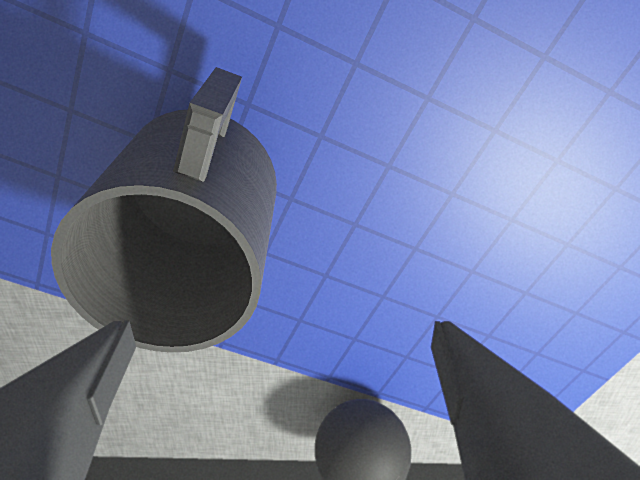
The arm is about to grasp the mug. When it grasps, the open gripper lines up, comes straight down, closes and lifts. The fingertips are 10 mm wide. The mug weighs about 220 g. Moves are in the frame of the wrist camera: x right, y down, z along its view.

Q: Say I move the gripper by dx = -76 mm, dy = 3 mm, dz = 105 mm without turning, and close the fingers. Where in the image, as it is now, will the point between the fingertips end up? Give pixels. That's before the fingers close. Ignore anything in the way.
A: [143, 299]

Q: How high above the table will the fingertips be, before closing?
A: 55 mm

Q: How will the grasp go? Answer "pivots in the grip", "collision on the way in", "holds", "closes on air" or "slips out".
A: collision on the way in

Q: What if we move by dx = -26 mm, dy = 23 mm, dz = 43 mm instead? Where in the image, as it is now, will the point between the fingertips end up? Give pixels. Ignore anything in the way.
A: [220, 375]

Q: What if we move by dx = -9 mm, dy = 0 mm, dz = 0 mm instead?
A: [250, 333]

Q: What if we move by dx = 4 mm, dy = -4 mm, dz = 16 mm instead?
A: [300, 311]

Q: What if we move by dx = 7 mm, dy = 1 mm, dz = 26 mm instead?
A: [309, 321]

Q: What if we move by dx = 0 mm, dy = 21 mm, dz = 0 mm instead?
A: [282, 407]

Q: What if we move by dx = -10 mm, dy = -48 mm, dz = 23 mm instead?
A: [258, 173]
